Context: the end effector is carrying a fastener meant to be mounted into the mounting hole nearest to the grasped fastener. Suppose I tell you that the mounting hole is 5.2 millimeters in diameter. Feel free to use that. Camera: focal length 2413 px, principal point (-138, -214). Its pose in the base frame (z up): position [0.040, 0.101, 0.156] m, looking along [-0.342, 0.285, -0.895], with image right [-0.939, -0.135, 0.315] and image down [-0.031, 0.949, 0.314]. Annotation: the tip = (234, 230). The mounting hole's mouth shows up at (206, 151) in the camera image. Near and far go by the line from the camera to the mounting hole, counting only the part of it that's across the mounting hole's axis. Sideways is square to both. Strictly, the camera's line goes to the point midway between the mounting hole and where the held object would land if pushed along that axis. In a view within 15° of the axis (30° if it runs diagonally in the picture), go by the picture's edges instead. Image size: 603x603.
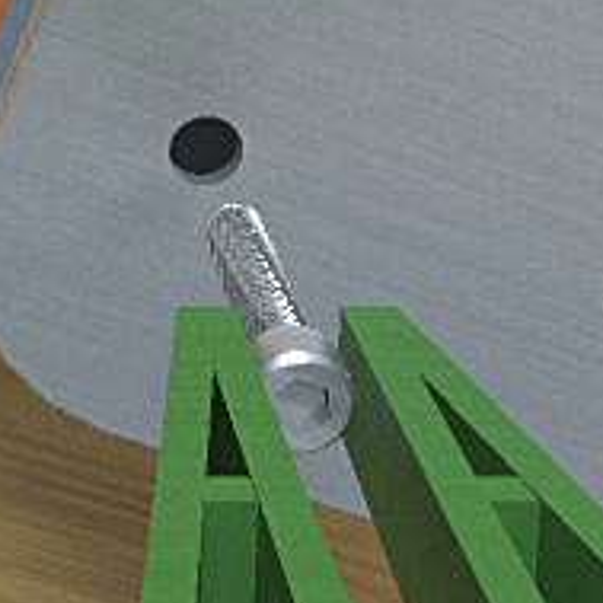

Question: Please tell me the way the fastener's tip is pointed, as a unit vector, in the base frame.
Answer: [-0.33, 0.07, -0.94]
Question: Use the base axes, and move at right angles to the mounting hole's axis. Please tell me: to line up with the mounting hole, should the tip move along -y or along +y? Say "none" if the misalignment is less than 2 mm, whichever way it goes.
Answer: none
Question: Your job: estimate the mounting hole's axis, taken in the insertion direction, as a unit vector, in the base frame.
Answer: [-0.33, 0.07, -0.94]
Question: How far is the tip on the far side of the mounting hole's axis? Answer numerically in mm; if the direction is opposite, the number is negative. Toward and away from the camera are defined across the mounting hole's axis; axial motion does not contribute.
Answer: 1
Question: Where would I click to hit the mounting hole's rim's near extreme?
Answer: (193, 118)
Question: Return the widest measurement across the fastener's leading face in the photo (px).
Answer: 59
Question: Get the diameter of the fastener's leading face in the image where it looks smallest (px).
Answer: 55
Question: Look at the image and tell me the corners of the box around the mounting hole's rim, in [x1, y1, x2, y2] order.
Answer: [169, 116, 242, 185]
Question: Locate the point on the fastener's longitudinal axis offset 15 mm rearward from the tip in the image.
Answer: (272, 330)
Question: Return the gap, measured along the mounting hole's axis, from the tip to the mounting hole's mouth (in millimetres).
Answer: 11
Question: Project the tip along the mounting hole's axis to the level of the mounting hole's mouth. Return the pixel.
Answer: (211, 169)
